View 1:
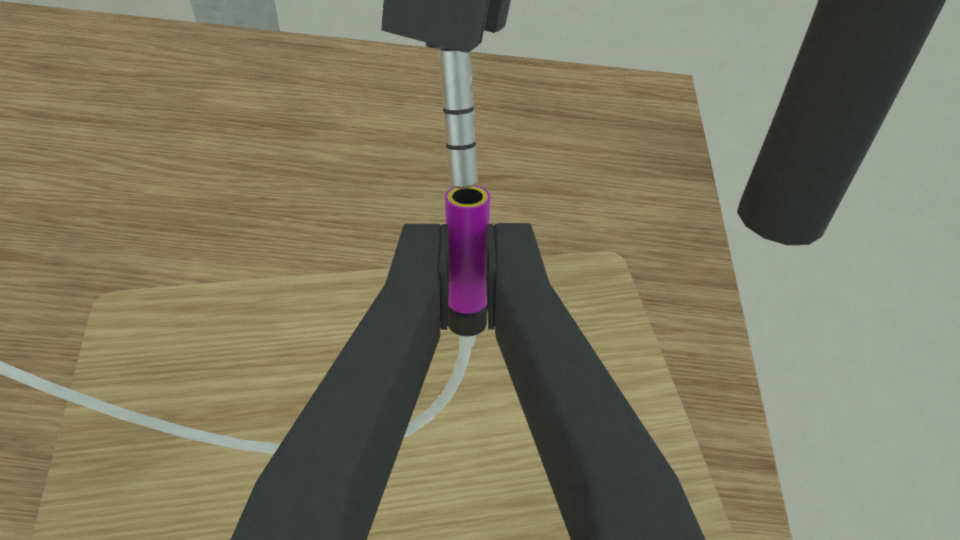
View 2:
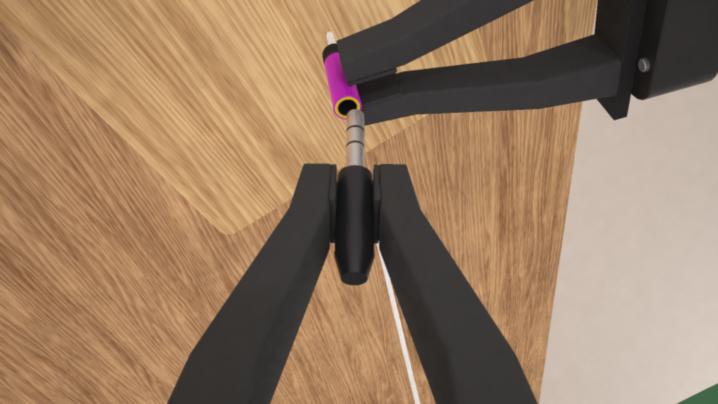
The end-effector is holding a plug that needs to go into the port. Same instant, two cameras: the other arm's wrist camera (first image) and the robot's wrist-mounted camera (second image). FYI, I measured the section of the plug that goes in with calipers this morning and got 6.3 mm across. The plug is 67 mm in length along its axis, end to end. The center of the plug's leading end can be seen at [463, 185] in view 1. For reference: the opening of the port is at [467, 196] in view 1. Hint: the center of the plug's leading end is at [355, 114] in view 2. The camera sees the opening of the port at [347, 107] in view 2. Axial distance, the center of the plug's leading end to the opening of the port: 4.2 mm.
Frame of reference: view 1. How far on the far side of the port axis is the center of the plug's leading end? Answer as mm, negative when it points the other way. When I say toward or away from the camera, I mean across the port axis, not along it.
-2

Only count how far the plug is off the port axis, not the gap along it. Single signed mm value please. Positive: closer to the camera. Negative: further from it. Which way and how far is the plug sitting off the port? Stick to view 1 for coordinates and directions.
2

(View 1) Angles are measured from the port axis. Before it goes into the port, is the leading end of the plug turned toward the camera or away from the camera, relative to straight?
toward

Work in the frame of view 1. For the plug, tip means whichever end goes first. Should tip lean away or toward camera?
away

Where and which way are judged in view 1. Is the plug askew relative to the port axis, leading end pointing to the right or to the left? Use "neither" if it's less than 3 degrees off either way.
Right

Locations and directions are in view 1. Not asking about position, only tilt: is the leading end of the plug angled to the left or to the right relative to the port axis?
Right
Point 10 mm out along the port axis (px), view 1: [467, 157]
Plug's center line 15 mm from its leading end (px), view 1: [459, 117]
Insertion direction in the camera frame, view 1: [-0.02, 0.79, 0.62]
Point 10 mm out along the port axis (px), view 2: [351, 123]
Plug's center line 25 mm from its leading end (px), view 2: [355, 165]
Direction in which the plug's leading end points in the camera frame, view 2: [0.00, -0.78, 0.62]
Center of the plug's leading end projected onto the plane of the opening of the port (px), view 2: [353, 107]
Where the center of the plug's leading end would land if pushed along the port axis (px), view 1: [463, 201]

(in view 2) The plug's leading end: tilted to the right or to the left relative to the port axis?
Right
